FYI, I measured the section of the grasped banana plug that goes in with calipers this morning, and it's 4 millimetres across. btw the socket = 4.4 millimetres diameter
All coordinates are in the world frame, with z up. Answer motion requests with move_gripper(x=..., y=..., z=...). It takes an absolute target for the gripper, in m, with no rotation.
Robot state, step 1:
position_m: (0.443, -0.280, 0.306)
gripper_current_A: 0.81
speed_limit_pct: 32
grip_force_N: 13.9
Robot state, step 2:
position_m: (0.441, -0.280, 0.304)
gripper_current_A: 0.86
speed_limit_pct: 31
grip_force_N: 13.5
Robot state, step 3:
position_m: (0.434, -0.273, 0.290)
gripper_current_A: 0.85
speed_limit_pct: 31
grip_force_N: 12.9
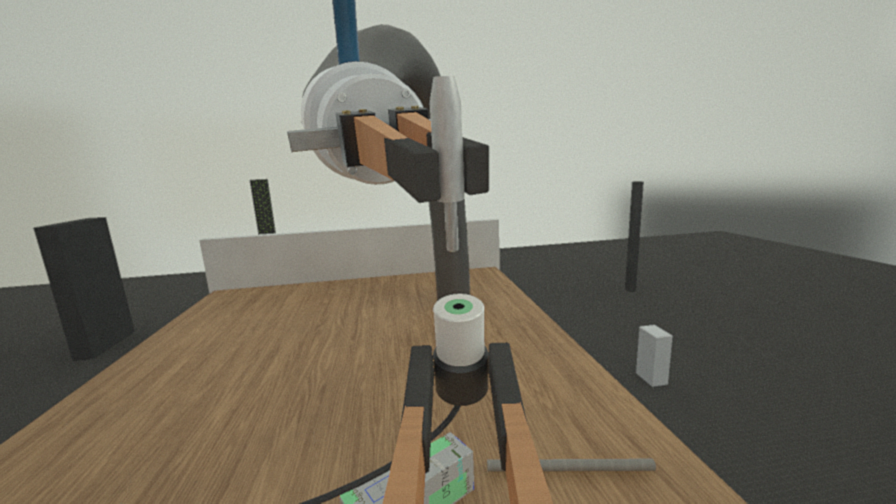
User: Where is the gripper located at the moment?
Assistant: (0.434, -0.273, 0.290)
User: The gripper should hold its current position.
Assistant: move_gripper(x=0.434, y=-0.273, z=0.290)
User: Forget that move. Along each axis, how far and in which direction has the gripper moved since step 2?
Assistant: (-0.007, 0.007, -0.014)
